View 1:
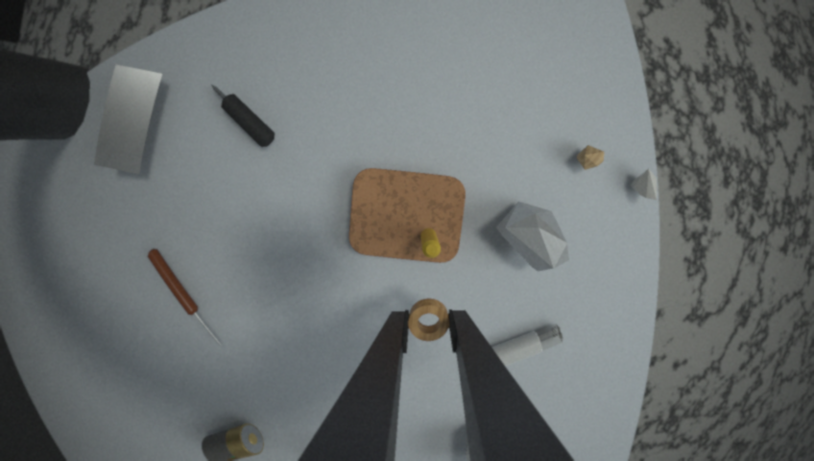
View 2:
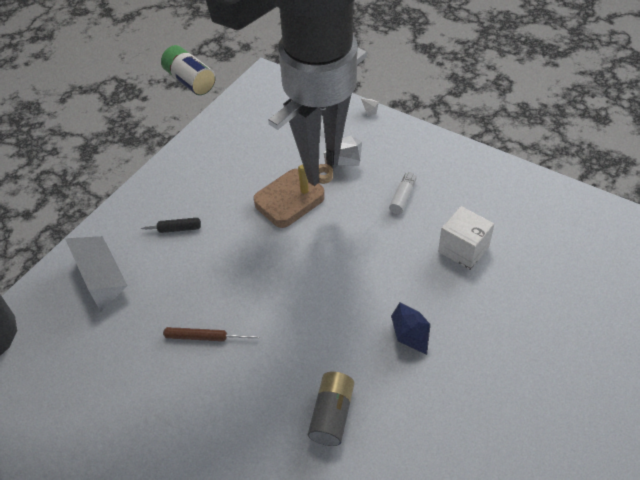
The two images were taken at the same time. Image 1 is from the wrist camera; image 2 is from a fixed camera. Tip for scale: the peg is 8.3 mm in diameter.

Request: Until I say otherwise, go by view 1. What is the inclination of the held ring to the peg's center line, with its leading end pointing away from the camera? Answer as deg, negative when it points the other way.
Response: -2
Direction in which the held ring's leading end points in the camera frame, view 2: [0.03, 0.58, 0.82]
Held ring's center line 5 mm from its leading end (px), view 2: (323, 173)
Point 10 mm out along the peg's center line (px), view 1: (432, 255)
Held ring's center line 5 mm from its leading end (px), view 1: (428, 320)
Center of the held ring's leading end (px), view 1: (428, 315)
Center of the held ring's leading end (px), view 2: (323, 176)
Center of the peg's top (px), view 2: (302, 166)
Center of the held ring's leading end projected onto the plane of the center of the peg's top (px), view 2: (323, 181)
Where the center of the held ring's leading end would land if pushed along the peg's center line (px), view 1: (427, 309)
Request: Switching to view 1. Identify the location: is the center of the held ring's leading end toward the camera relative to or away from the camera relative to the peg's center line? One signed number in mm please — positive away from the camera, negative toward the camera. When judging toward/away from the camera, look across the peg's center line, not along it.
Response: 28
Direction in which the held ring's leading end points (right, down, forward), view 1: [0.04, -0.22, 0.98]
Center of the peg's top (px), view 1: (431, 249)
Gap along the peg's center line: 7 mm
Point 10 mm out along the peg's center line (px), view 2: (301, 159)
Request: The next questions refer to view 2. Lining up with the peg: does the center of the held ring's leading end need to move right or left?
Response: Left
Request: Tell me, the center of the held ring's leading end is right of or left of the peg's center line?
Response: Right
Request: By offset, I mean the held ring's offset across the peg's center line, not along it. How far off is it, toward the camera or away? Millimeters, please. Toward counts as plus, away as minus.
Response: +22 mm
